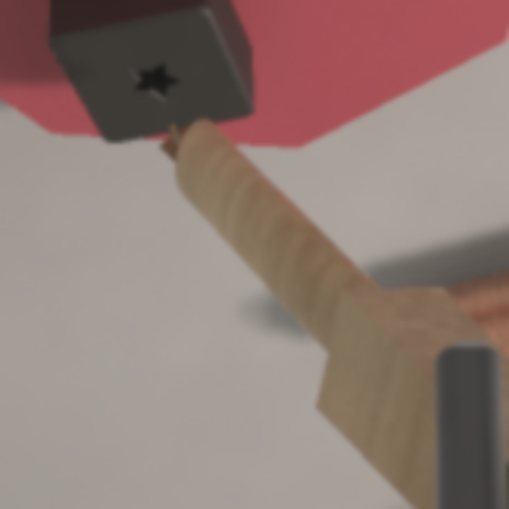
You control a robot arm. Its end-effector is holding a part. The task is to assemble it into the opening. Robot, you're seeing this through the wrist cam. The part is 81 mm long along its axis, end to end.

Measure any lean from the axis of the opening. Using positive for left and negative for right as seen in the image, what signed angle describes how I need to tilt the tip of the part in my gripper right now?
-21°
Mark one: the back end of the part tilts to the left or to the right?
right
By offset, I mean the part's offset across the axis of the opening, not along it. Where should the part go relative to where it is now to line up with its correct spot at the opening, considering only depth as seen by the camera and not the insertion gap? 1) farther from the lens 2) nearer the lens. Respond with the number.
1
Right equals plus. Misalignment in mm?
2.2 mm
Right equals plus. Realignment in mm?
-2.2 mm
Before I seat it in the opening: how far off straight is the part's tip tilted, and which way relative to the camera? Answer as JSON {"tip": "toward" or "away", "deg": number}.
{"tip": "away", "deg": 27}
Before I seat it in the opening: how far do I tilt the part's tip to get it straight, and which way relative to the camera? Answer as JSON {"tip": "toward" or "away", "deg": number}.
{"tip": "toward", "deg": 27}
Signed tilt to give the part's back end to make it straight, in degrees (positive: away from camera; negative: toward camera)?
+27°
